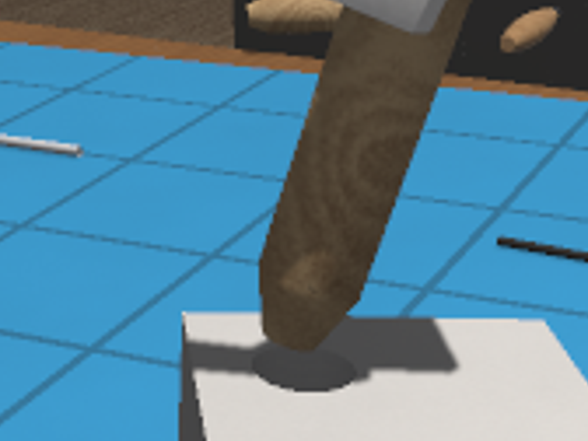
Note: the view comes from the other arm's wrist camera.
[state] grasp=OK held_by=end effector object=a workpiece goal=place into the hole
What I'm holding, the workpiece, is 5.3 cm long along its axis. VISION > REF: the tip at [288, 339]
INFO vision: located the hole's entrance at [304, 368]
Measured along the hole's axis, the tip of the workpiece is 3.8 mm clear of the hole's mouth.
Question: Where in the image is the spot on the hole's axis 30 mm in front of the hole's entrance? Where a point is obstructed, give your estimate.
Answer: [328, 108]
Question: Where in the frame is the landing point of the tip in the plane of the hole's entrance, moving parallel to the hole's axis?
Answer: [286, 369]
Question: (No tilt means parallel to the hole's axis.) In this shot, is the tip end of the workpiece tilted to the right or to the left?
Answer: It's tilted to the left.
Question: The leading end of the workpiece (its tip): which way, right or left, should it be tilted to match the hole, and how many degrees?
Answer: Right, 14°
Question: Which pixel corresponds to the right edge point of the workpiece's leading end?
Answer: [315, 348]
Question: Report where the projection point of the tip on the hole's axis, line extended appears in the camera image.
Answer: [306, 338]
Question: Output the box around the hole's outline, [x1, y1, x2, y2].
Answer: [251, 345, 356, 392]
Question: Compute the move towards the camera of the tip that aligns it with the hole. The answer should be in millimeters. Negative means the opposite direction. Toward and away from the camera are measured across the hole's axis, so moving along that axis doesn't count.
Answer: -0.8
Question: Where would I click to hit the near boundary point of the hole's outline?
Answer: [302, 392]
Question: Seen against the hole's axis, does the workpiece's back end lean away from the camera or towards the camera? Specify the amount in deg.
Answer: Away, 7°
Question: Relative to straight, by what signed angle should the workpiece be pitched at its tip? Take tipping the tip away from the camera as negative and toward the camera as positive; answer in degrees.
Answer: -7°
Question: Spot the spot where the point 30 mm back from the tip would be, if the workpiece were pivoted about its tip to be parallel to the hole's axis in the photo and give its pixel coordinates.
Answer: [311, 70]
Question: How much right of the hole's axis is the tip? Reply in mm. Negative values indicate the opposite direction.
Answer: -2.1
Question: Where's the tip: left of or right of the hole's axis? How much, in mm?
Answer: Left, 2.1 mm
